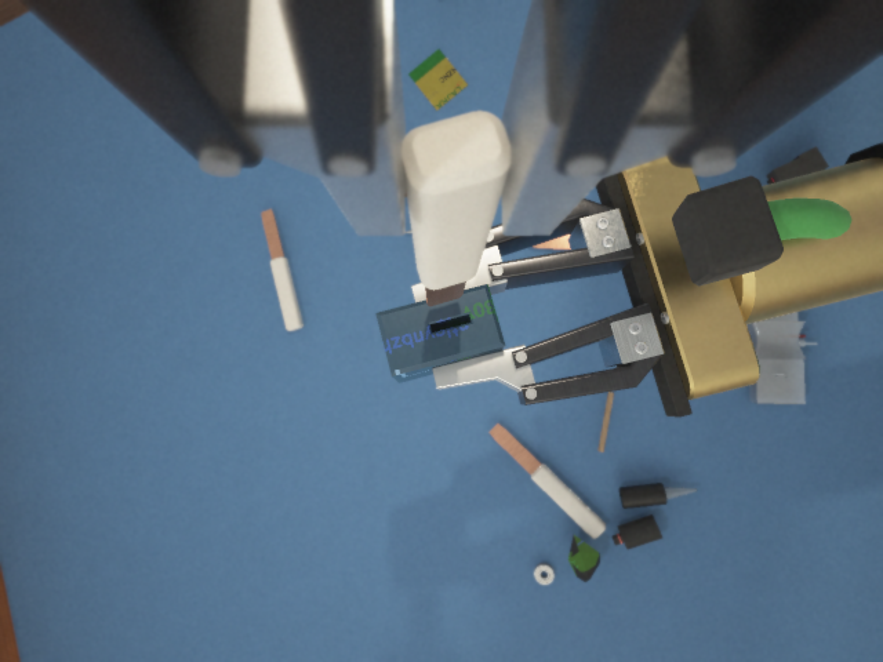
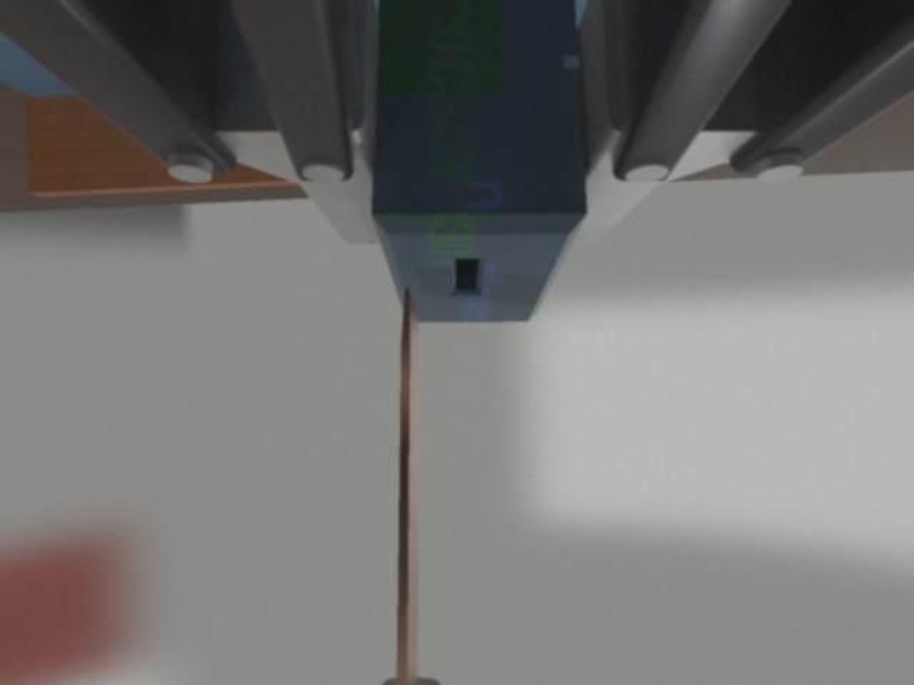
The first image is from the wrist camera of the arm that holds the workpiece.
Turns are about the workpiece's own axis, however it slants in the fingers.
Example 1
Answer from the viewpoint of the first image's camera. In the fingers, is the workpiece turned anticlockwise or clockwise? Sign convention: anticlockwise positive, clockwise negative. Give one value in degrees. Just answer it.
16
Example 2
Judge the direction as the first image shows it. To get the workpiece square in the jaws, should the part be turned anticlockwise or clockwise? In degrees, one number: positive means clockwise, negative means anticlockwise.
16
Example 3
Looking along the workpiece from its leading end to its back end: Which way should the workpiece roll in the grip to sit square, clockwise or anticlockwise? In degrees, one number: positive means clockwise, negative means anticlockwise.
-16
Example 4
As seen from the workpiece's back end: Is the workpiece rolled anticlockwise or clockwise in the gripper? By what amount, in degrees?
16 degrees anticlockwise
